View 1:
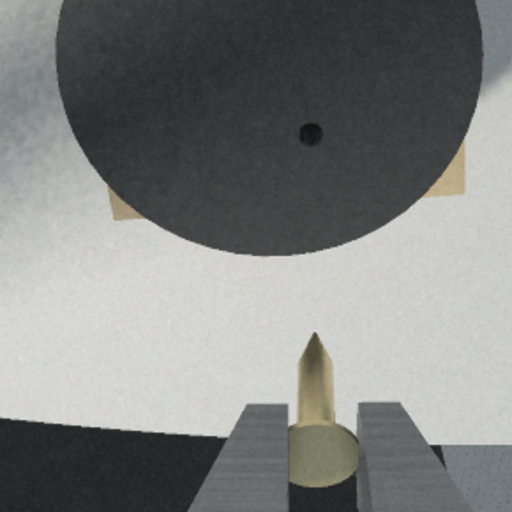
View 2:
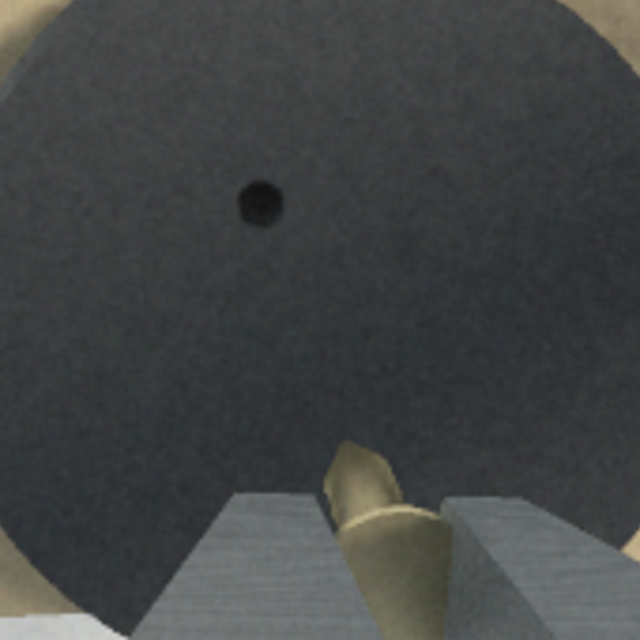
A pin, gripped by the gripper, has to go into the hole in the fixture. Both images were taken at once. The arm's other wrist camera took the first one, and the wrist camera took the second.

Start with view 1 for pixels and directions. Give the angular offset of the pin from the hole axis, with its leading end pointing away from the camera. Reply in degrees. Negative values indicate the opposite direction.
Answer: 0

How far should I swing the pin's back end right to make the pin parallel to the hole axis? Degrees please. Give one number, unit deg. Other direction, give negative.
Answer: 1

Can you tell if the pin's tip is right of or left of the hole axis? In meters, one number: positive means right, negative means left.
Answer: -0.0011

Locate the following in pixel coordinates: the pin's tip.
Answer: x=314, y=334

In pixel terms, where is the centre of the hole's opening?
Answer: x=310, y=134

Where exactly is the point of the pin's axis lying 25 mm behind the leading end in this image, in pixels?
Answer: x=316, y=439

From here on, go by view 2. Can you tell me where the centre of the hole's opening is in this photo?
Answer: x=260, y=205

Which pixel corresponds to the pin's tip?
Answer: x=346, y=444

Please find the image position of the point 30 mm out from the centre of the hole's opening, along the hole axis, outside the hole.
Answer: x=281, y=269

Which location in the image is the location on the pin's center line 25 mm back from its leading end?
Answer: x=389, y=570

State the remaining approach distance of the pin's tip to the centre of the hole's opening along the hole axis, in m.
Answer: 0.0832 m

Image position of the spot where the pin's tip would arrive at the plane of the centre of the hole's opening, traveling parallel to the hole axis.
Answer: x=269, y=206

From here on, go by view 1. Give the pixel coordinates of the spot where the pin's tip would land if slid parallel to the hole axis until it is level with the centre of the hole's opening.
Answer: x=306, y=134
